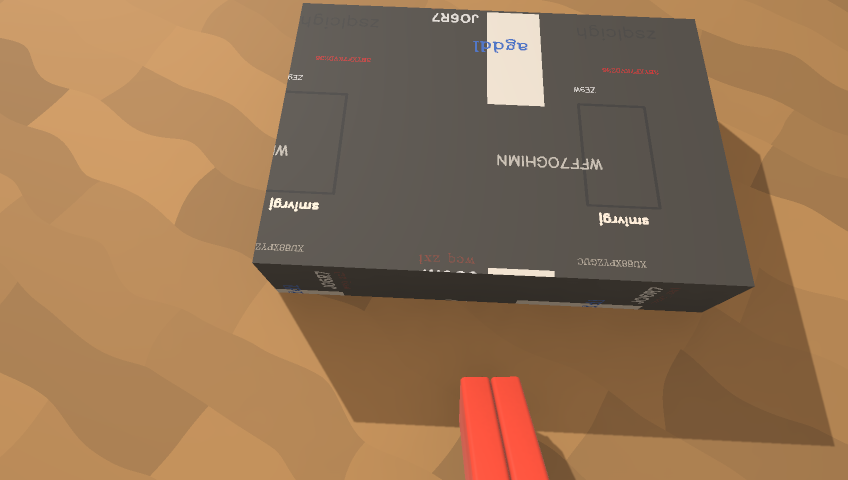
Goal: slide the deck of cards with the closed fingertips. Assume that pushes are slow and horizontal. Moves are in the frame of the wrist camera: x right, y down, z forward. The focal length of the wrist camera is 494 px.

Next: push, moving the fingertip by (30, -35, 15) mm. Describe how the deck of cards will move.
It slides, and turns counterclockwise by about 25° (seen from above).

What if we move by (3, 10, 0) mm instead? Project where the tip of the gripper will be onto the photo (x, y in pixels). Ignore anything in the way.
(505, 447)

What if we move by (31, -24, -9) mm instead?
(669, 281)
